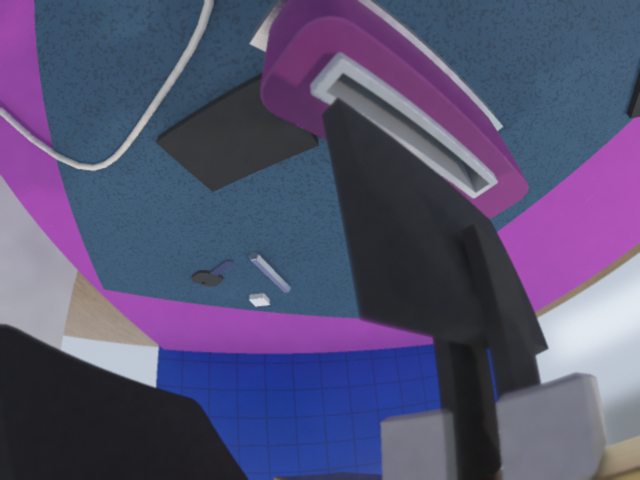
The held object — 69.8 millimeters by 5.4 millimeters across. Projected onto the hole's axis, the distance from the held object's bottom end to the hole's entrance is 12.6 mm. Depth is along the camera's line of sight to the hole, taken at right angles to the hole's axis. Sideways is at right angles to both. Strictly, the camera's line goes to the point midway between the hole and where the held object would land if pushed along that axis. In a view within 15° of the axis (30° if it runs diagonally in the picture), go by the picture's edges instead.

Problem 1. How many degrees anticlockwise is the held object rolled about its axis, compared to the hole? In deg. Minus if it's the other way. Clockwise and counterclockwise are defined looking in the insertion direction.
-2
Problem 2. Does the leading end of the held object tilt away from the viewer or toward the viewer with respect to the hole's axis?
away
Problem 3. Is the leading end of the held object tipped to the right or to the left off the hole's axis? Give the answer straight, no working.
left
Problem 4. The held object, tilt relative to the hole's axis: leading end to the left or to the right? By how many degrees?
5 degrees left
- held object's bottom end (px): [428, 177]
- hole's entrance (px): [427, 144]
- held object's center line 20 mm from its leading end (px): [454, 232]
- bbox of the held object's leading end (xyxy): [321, 96, 490, 229]
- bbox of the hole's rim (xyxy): [325, 72, 489, 193]
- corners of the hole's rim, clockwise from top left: [343, 72], [489, 183], [475, 193], [325, 91]
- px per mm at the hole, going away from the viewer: 2.3
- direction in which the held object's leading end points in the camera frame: [-0.09, -0.76, 0.64]
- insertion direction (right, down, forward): [-0.07, -0.85, 0.52]
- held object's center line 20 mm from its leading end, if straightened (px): [449, 239]
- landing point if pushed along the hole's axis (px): [416, 146]
